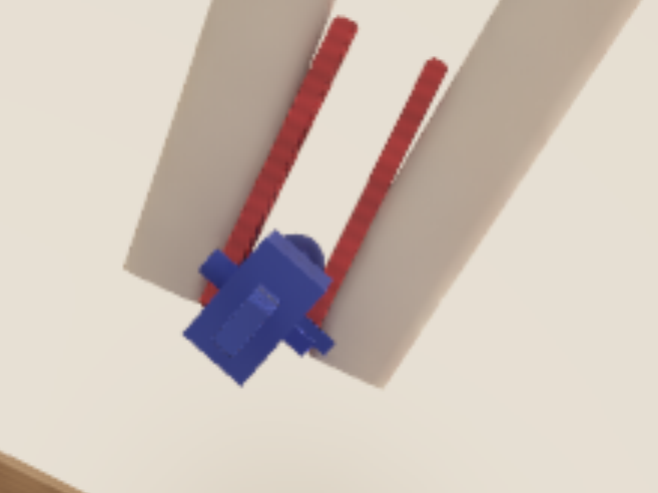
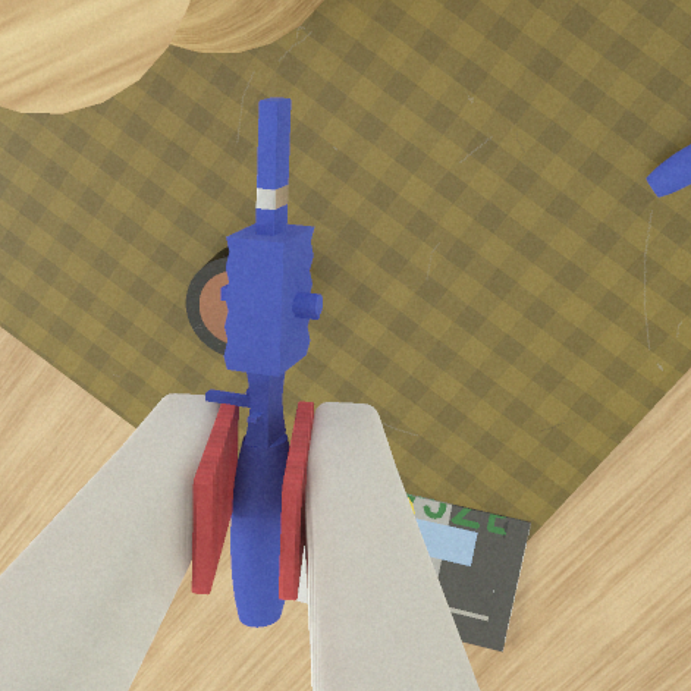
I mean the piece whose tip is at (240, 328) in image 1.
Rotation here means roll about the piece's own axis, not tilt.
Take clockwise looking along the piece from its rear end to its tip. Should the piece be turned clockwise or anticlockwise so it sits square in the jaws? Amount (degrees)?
clockwise, 16°
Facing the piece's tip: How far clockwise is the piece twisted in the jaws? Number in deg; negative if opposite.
16
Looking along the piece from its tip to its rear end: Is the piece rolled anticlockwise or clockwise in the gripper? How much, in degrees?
clockwise, 16°
